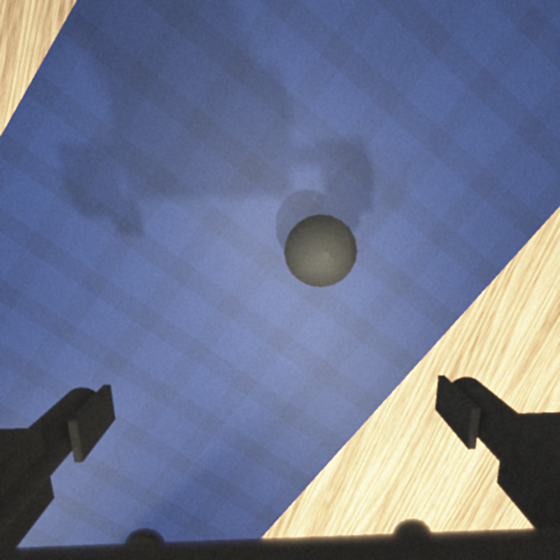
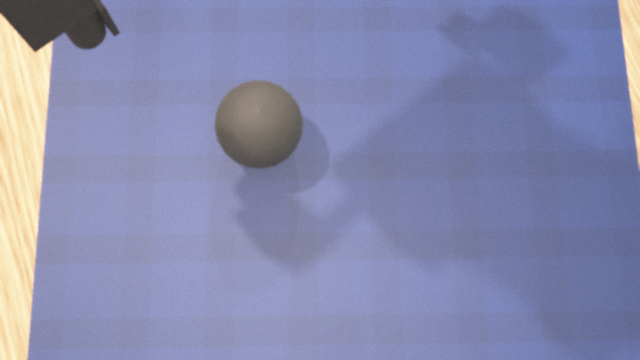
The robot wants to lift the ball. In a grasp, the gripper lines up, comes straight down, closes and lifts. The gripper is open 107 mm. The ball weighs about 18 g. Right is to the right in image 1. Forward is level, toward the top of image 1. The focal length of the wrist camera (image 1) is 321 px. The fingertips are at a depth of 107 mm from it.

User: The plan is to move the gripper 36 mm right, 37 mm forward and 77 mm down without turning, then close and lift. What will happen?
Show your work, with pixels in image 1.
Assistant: Open fingertips: (242, 257) and (437, 253)
Their height above the table: 18 mm
Way in: clear.
The fingers overlap it by 21 mm from their tips.
Width at the pads: 38 mm
Once gripped, the pads press on it head-on.
Weight: about 18 g
Center of mass: (320, 251), 3 mm horizontally from the middle of where it's gripped
The pads can hold that.
Answer: It's held firmly, and lifts cleanly.

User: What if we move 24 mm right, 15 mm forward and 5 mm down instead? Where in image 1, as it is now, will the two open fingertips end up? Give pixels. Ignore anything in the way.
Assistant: (188, 352) and (502, 343)

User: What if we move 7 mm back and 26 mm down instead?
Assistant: (146, 380) and (403, 372)

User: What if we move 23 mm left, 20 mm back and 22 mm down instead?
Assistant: (88, 416) and (350, 408)

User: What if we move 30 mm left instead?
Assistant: (21, 402) and (347, 393)
